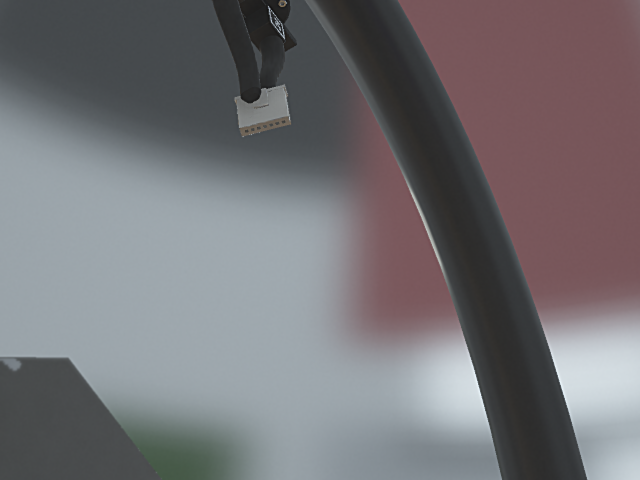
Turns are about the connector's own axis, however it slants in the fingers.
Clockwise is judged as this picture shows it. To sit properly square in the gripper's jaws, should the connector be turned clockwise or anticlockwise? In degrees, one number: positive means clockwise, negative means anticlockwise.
-19
